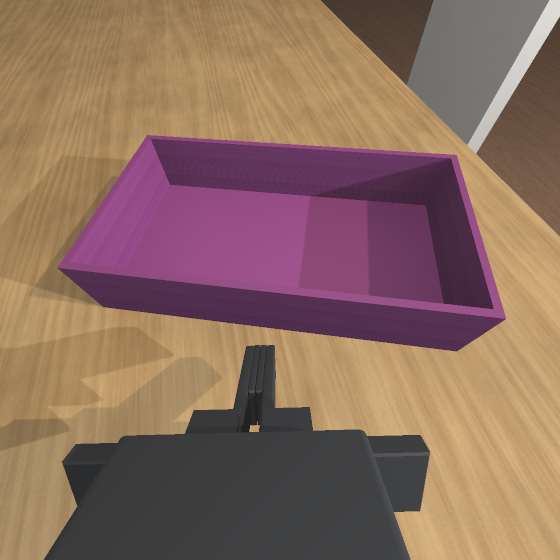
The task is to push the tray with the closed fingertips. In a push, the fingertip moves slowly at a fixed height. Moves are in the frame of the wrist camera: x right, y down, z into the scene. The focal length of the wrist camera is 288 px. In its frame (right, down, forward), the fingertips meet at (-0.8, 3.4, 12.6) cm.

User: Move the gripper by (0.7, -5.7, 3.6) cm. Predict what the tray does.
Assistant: It slides along with almost no turn.

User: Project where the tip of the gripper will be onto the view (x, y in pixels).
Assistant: (277, 240)

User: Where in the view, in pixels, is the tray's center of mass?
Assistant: (282, 237)
